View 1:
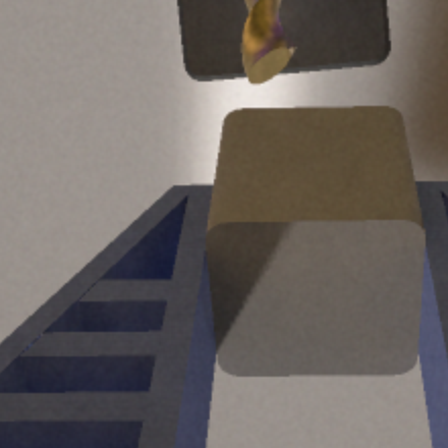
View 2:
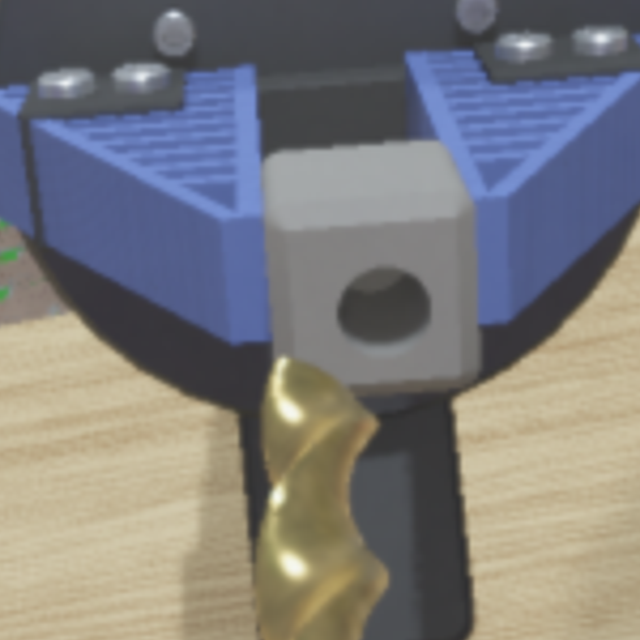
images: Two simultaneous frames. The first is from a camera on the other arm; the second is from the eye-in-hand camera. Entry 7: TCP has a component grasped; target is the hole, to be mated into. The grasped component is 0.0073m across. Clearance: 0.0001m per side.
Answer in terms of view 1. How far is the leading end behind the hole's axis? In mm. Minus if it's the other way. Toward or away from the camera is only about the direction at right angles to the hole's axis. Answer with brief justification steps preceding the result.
View 1: leading end at x=269, y=66, hole at x=320, y=164
View 2: leading end at x=319, y=396, hole at x=384, y=312
Let g be the gap along the axis, d the offset away from view 1's camera, and s the offset to the right in view 1
s ≈ -6.0 mm
In view 1 it looks 12.8 mm out along the axis: 0.58 g - 0.82 d - 0.05 s = 12.8
In view 2 it looks 4.2 mm out along the axis: 0.33 g - 0.94 d + 0.12 s = 4.2
Solving: g = 28.1 mm, d = 4.6 mm
Answer: 4.6

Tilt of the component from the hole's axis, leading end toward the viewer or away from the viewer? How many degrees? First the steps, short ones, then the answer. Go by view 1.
Leading end at x=269, y=66
10 mm back along its center line: x=268, y=27
If it were straight, that would be at x=271, y=31
The difference has a component of 4.8 px toward the viewer
At about 6.49 px/mm, that's 4.8 / 6.49 = 0.7 mm
Its back end leans asin(0.7 / 10) = 4° that way, so its leading end points away from the viewer
Answer: 4° away

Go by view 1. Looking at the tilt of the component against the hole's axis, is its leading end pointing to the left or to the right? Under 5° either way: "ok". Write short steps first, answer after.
Leading end at x=269, y=66
10 mm back along its center line: x=268, y=27
If it were straight, that would be at x=271, y=31
The difference has a component of 3.5 px to the left
At about 7.21 px/mm, that's 3.5 / 7.21 = 0.5 mm
Its back end leans asin(0.5 / 10) = 3° that way, so its leading end points to the right
Answer: ok

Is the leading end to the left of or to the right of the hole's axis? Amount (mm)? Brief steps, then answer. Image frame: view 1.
Leading end at x=269, y=66, hole at x=320, y=164
Gap along the axis ≈ 28.4 mm
Pushed straight in, it lands at x=259, y=202
Its miss has a component of 60.6 px to the left
Scale that way ≈ 10.12 px/mm
Offset = 60.6 / 10.12 = 6.0 mm
Answer: 6.0 mm left
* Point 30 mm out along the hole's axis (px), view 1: x=316, y=28
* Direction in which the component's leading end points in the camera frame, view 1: [0.03, 0.57, -0.82]
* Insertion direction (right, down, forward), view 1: [-0.01, 0.51, -0.86]
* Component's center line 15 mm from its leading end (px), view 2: x=320, y=510
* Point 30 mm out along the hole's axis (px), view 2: x=420, y=461
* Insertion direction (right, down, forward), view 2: [-0.02, -0.44, 0.90]
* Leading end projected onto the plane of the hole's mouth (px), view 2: x=303, y=264

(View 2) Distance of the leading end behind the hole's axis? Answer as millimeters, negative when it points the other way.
-5.2
